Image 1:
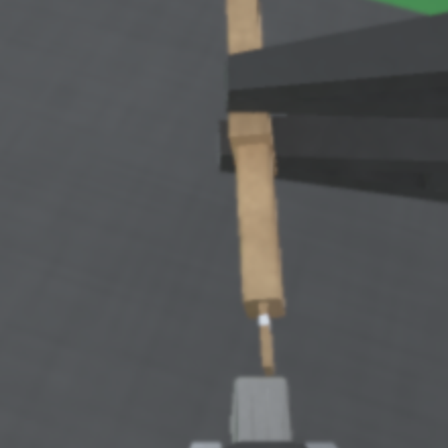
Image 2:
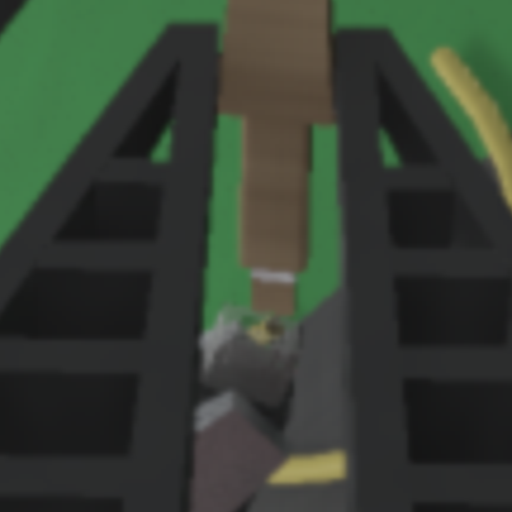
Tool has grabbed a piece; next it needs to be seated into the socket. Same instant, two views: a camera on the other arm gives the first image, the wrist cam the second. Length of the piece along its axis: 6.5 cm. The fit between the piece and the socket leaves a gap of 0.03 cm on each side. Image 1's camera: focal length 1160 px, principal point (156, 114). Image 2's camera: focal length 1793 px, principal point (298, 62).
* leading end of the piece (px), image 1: (268, 371)
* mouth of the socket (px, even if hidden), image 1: (258, 398)
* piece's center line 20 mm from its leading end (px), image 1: (256, 188)
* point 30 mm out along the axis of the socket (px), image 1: (242, 170)
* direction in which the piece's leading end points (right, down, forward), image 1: [0.02, 0.89, -0.45]
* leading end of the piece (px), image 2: (273, 311)
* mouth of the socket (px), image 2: (263, 326)
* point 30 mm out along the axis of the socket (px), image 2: (363, 89)
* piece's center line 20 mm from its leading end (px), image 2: (276, 142)
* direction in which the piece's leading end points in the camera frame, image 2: [-0.02, 0.86, 0.50]
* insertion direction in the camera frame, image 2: [-0.32, 0.81, 0.50]
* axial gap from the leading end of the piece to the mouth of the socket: 3 mm
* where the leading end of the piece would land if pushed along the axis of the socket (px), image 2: (263, 334)
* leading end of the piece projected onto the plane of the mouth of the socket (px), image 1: (270, 398)

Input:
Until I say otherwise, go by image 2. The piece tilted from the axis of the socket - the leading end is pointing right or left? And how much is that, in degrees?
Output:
17 degrees right

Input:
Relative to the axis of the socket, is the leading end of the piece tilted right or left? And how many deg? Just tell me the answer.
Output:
17 degrees right

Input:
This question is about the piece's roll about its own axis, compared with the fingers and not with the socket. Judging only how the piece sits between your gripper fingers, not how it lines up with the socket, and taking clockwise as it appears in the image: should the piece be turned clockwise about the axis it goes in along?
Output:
No

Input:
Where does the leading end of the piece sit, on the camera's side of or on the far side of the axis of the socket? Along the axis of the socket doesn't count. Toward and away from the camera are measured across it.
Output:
camera's side

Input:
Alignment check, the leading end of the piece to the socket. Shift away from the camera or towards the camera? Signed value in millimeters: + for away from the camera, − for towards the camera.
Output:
1

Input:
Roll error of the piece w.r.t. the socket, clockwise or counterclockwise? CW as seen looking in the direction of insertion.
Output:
clockwise

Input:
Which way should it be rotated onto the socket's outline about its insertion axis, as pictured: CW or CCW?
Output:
CCW

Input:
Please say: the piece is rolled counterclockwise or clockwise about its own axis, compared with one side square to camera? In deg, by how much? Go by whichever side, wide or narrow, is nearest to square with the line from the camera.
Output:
Can't tell exactly from this view: somewhere between 25 degrees clockwise and 17 degrees counterclockwise. A closer look or another angle would help.
